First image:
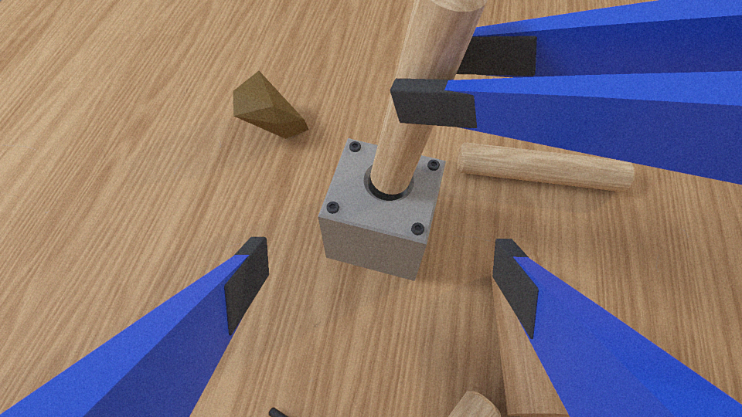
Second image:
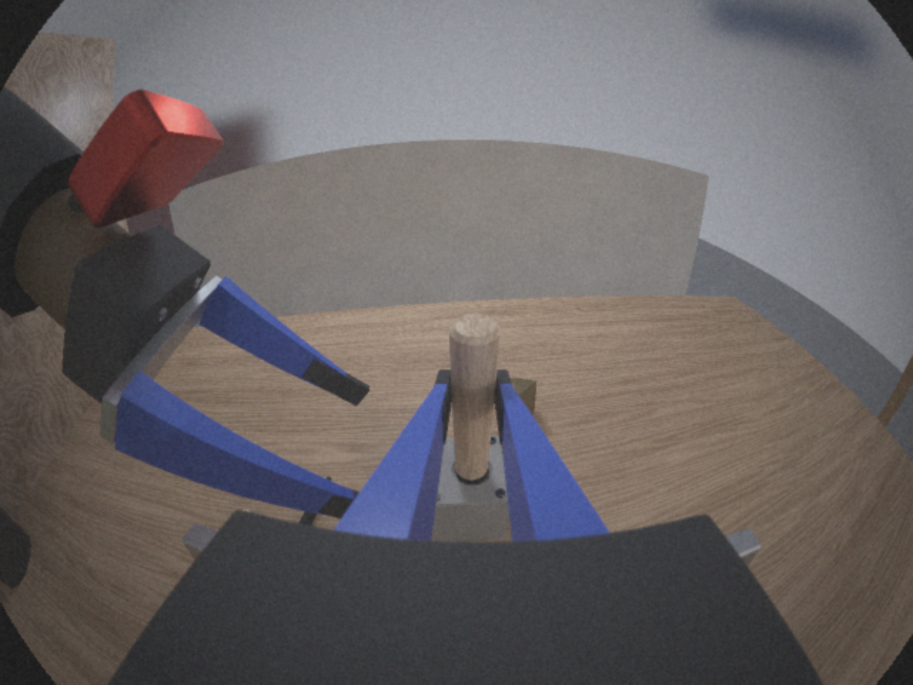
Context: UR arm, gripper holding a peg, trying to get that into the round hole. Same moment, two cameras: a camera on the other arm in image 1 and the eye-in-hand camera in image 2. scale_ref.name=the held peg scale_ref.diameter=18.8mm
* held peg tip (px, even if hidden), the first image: (389, 179)
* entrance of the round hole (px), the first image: (388, 180)
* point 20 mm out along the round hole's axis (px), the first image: (391, 155)
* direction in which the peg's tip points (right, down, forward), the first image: [-0.13, 0.45, 0.88]
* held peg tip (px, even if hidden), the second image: (471, 467)
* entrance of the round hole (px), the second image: (472, 469)
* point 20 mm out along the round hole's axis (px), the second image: (472, 447)
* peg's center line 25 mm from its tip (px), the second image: (471, 444)
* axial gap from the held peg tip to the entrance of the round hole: 2.1 mm
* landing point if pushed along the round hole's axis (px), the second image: (471, 469)
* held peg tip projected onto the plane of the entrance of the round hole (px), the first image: (389, 181)
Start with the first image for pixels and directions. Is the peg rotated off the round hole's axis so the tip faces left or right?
left
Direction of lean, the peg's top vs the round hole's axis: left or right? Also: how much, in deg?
7° right
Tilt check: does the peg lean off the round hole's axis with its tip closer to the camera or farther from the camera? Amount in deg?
1° farther
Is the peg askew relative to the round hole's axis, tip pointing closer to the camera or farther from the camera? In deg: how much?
1° farther
